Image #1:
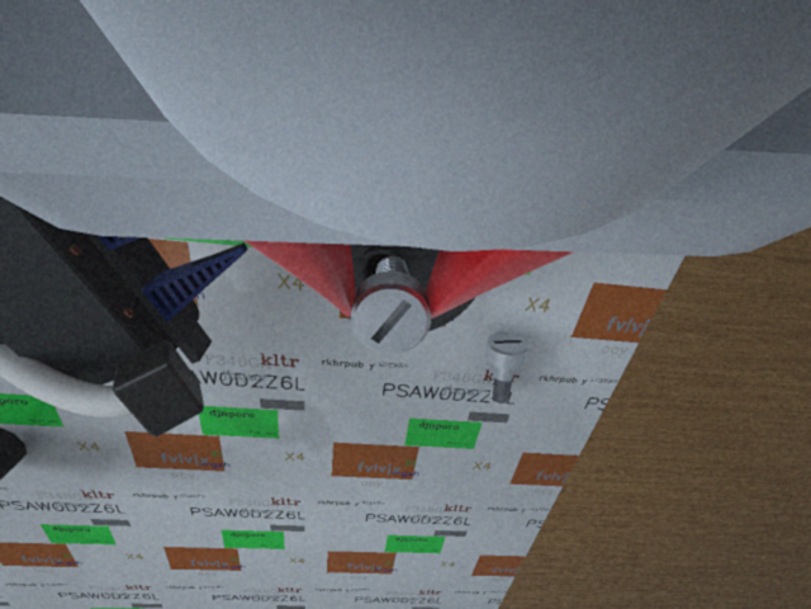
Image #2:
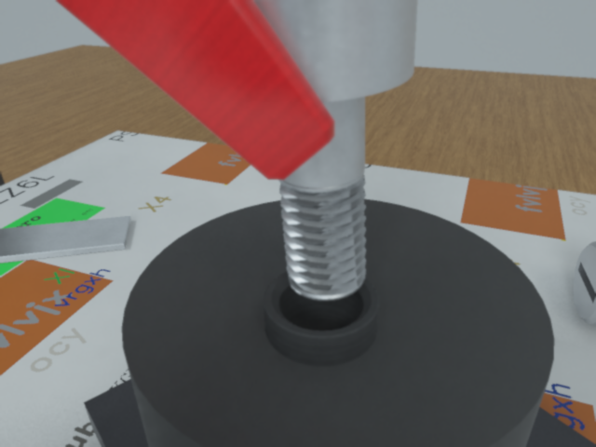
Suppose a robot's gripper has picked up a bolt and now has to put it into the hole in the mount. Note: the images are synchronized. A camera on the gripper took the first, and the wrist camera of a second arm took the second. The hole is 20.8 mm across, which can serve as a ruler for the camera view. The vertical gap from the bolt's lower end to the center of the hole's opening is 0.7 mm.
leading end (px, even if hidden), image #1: x=392, y=270
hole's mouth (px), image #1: x=381, y=270
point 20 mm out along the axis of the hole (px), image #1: x=381, y=283
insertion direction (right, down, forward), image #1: [-0.04, -0.49, 0.87]
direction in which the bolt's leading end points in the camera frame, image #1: [0.00, -0.44, 0.90]
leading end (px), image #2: x=326, y=277
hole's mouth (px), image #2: x=321, y=296
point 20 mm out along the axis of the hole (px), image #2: x=322, y=225
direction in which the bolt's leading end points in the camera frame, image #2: [0.07, 0.85, 0.52]
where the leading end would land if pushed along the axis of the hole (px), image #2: x=326, y=279
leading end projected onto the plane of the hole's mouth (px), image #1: x=392, y=269
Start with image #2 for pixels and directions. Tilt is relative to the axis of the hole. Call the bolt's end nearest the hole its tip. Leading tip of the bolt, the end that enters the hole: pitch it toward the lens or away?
Toward the lens
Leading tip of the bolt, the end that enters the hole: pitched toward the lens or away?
Away
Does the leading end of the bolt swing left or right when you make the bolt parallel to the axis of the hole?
left
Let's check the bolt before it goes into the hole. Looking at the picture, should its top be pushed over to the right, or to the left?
Right
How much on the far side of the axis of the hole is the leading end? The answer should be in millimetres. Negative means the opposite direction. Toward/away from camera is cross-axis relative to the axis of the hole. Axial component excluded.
6.8
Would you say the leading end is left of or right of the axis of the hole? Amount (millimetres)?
1.3 mm right
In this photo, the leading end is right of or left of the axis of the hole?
right
